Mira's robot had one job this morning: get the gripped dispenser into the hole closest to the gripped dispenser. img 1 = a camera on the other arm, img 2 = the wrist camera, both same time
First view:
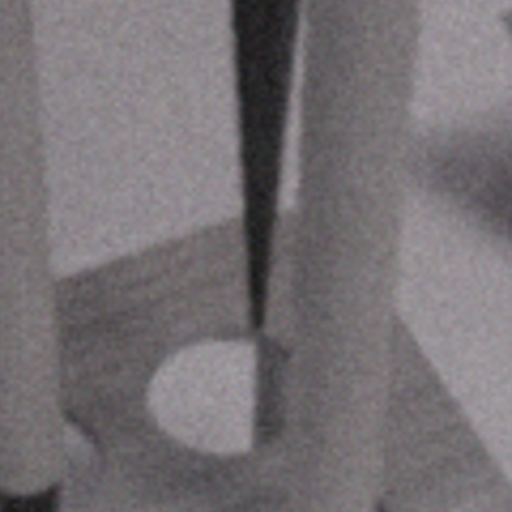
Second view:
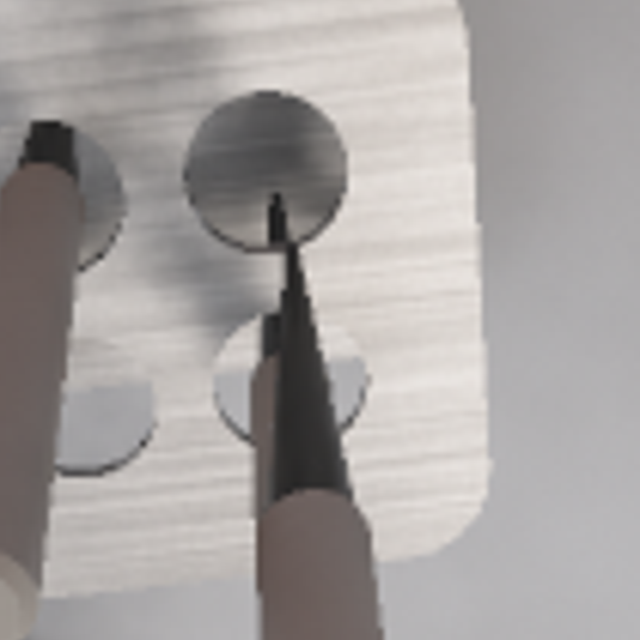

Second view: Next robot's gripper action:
It's lined up and straight, so slide it straight in.
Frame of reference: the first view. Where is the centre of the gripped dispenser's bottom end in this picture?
(257, 324)
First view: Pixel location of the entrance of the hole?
(226, 388)
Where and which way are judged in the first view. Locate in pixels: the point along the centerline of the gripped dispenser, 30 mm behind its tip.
(264, 59)
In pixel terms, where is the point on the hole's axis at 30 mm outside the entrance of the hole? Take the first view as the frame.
(228, 142)
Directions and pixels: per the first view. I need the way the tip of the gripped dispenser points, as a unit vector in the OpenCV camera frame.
[-0.04, 0.58, 0.81]
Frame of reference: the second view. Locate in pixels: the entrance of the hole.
(266, 174)
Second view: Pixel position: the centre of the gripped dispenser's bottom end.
(292, 252)
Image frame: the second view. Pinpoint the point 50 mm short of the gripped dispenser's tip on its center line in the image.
(316, 576)
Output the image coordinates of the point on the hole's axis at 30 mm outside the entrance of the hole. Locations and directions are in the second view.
(276, 324)
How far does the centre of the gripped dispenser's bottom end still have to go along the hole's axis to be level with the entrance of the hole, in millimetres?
11 mm
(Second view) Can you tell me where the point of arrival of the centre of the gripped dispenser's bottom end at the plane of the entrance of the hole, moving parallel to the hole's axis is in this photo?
(287, 203)
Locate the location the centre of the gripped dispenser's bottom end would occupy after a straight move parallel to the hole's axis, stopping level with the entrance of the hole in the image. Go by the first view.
(255, 404)
